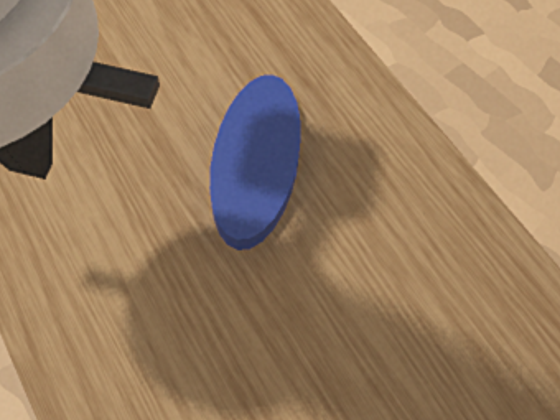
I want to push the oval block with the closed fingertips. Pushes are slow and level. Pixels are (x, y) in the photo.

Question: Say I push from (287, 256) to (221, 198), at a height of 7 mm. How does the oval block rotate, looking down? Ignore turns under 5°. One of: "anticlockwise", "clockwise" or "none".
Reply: clockwise
